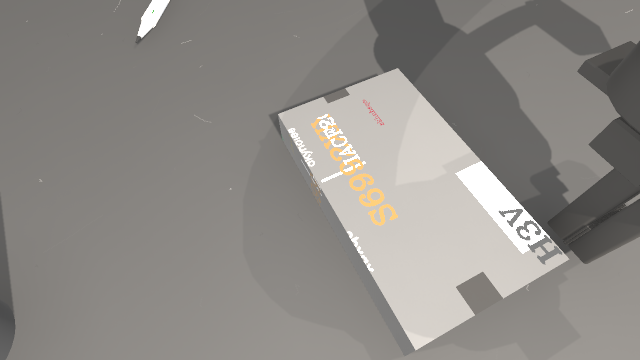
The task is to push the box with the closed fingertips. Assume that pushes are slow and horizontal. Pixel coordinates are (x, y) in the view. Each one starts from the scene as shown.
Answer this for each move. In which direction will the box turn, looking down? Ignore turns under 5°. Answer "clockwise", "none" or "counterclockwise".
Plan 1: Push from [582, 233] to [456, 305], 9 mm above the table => clockwise
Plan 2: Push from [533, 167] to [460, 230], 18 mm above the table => clockwise
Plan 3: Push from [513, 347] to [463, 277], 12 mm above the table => none
